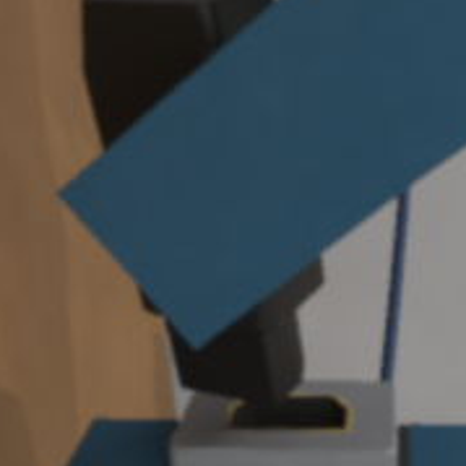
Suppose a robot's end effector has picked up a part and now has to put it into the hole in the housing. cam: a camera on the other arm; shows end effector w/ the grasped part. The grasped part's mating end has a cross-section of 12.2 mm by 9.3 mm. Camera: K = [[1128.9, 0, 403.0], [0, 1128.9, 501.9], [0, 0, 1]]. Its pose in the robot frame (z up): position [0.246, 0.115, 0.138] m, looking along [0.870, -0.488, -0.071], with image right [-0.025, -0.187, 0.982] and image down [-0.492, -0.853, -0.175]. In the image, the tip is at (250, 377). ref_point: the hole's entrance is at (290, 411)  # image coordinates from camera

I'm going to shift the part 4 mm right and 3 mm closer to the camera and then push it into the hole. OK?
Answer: No. Swing the part's rear end 7° right and 10° farther from the camera, pivoting on its tip. Roll it 27° counterclockwise, as seen from its rear end. Then make that move, and push it straight in.
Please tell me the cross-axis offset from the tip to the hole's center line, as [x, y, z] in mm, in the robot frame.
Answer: [-2.3, -0.8, 4.3]
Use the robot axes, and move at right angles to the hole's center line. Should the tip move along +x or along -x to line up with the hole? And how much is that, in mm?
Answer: -x, 2 mm
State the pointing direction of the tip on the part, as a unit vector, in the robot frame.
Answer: [0.14, -0.99, -0.10]
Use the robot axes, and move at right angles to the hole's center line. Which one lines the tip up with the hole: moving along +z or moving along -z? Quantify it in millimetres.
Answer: +z, 4 mm
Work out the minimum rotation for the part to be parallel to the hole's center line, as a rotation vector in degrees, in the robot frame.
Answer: [6, 2, -10]
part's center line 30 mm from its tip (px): (196, 102)
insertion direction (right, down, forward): [-0.02, 0.89, 0.45]
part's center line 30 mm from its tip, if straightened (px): (237, 88)
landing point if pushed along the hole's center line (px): (252, 403)
